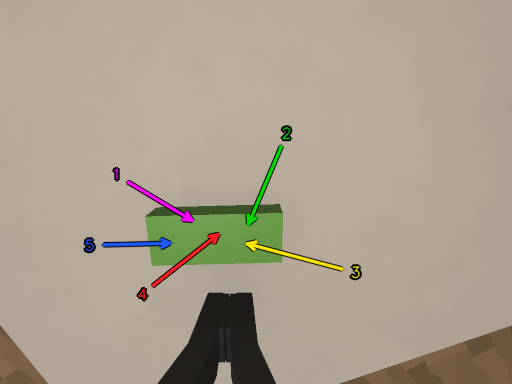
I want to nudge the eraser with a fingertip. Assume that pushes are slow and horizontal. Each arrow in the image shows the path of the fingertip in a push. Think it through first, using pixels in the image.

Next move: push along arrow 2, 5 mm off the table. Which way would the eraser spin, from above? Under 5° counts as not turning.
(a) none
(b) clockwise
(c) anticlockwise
Center of mass: (217, 234)
Path: (281, 146) to (248, 223)
Looking along the push, its line passes 10 mm left of the center of mass.
Pushing on the left turns it clockwise.
Answer: b
